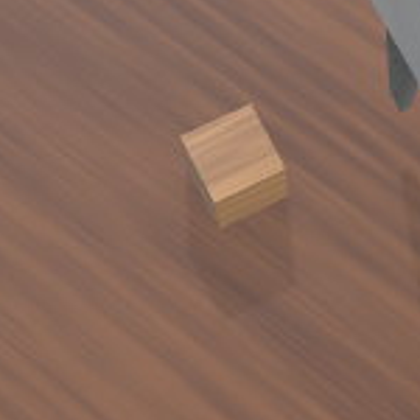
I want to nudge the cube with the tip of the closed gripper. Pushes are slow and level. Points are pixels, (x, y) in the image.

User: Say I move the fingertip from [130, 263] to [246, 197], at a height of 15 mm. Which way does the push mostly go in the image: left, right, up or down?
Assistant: right

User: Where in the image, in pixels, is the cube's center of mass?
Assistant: [234, 166]

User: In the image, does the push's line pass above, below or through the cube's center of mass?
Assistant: Below it

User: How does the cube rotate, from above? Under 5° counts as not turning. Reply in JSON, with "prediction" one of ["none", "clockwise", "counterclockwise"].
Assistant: {"prediction": "counterclockwise"}
